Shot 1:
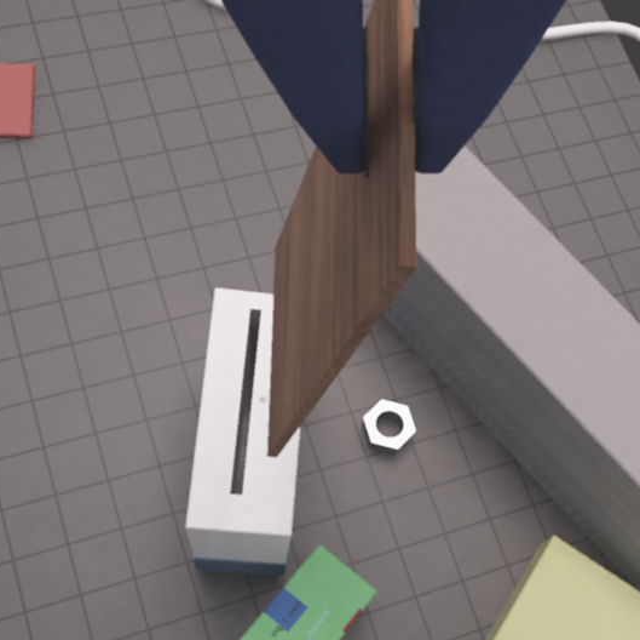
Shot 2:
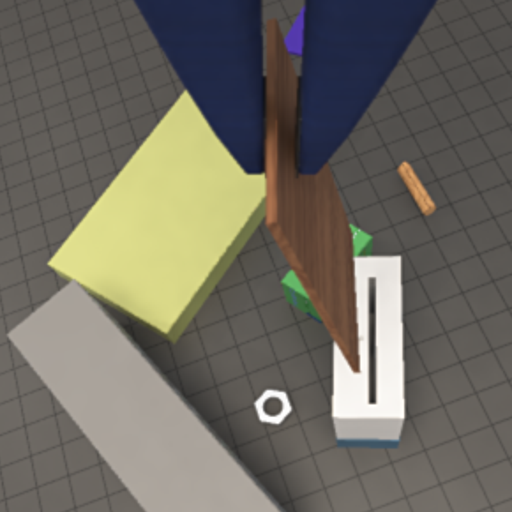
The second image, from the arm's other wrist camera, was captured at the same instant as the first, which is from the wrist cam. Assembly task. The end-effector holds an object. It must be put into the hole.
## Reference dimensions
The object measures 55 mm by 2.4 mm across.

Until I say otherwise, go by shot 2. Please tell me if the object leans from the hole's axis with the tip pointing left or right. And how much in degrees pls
Right, 10°

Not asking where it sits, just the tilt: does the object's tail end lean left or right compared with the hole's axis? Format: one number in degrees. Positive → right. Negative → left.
-10

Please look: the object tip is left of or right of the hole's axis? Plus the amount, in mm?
Left, 7.2 mm

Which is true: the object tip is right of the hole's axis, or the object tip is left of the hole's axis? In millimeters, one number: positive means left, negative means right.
7.2

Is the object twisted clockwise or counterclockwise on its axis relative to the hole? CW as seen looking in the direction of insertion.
Counterclockwise

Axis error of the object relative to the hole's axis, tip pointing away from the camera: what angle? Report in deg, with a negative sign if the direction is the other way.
0
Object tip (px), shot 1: (275, 349)
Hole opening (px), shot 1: (246, 398)
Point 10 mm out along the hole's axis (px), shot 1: (246, 385)
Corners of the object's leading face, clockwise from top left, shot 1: (274, 247), (284, 249), (276, 458), (266, 457)
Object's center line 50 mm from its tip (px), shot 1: (326, 250)
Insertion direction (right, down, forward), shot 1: [-0.15, 0.32, 0.94]
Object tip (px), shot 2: (353, 300)
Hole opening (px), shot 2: (372, 338)
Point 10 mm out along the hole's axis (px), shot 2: (372, 329)
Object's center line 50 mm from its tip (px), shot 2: (321, 227)
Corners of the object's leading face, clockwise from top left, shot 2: (346, 235), (353, 234), (360, 373), (353, 373)
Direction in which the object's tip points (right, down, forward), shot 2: [0.29, 0.34, 0.90]
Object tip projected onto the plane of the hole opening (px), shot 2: (354, 337)
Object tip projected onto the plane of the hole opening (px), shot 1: (271, 401)

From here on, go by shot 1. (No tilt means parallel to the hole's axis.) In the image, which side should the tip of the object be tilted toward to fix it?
Right

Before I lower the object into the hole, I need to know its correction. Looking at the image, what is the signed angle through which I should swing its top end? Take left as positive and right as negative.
10°
